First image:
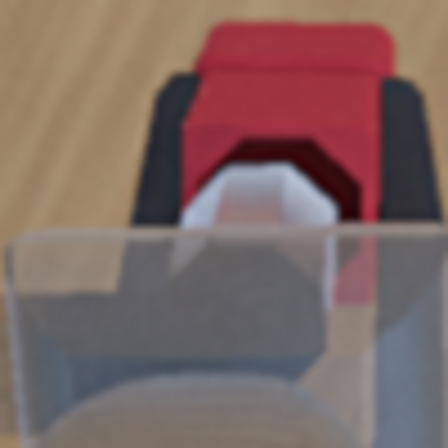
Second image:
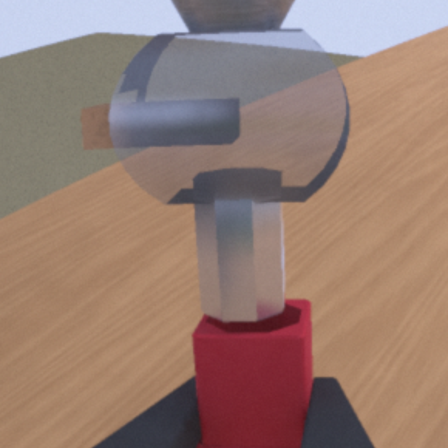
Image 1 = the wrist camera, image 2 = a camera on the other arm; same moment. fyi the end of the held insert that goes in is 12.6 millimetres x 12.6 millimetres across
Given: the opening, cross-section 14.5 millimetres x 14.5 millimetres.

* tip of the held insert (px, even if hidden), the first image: (261, 233)
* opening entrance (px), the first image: (279, 216)
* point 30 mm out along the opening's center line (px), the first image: (254, 339)
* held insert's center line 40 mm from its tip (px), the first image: (221, 427)
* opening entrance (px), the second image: (254, 315)
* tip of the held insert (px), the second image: (244, 307)
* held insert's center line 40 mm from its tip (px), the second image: (234, 42)
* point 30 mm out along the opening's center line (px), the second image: (247, 122)
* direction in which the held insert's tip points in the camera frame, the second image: [0.00, 0.96, 0.28]
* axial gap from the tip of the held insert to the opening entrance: 1.8 mm
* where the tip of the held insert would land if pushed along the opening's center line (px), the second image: (244, 317)
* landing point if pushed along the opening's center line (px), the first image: (263, 227)
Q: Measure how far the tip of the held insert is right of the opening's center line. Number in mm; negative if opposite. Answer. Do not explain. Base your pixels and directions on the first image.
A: -1.2
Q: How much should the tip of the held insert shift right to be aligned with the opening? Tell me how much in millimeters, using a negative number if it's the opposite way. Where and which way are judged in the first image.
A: +1.2
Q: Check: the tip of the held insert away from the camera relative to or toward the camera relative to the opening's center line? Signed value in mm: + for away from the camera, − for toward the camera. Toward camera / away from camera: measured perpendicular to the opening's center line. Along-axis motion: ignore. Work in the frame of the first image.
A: +1.3
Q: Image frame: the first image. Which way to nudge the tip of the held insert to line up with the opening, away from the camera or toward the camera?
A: toward
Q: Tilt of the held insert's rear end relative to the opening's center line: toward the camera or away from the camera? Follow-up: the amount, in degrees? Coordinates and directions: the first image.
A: away, 1°
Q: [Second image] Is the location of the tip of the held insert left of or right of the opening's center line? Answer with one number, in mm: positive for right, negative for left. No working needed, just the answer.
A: -1.5
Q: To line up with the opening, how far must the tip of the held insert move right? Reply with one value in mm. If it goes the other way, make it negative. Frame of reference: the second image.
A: +1.5
